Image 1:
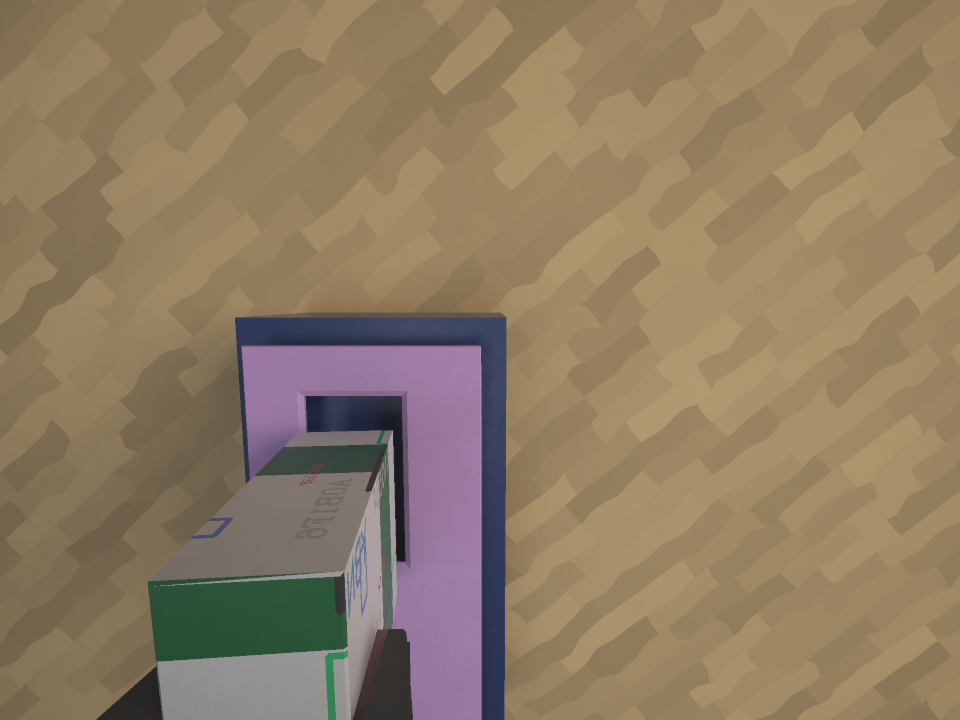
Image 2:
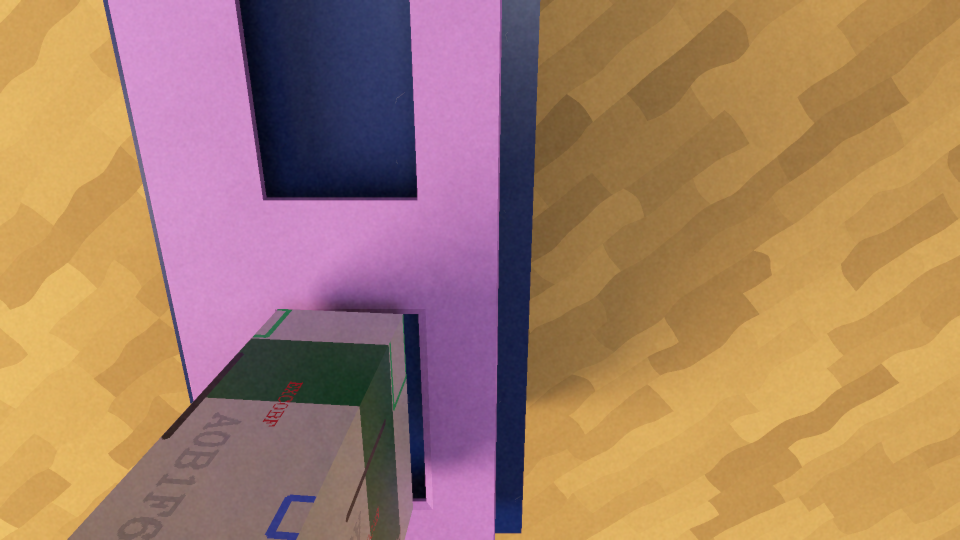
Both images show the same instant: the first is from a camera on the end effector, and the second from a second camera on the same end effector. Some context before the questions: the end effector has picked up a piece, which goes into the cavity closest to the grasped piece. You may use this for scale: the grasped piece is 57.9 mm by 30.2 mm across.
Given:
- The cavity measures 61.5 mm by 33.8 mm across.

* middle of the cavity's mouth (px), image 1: (354, 482)
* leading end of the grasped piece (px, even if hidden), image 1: (349, 514)
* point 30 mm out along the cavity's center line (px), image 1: (327, 521)
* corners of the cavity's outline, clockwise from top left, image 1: (302, 396), (401, 396), (404, 564), (310, 564)
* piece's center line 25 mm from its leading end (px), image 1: (333, 554)
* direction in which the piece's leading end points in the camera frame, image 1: [-0.09, -0.14, 0.99]
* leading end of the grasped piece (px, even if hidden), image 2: (350, 413)
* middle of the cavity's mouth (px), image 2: (360, 417)
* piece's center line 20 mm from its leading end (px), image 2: (324, 465)
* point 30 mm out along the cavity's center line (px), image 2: (336, 497)
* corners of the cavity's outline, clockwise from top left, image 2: (283, 316), (417, 316), (426, 504), (309, 504)
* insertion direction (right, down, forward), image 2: [0.00, -0.39, 0.92]
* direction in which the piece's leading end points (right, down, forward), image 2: [0.09, -0.37, 0.92]
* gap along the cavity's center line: 8.8 mm
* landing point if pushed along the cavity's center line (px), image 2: (356, 393)
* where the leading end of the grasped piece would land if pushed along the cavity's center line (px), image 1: (356, 503)
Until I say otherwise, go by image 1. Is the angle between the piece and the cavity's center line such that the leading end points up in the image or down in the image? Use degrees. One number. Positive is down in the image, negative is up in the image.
-1
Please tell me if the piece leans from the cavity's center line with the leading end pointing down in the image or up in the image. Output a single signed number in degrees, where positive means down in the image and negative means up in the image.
-1
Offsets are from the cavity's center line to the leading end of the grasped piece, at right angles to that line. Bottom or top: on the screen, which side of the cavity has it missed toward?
bottom
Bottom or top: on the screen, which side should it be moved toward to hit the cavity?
top
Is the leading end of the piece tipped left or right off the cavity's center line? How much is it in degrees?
5° left
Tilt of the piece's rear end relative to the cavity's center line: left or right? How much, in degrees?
5° right
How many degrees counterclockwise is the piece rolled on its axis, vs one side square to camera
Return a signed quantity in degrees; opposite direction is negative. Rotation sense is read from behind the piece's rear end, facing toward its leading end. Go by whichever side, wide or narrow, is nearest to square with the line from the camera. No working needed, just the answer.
+23
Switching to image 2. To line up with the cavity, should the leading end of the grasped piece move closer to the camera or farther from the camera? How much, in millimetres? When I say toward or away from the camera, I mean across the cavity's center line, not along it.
7.2 mm farther
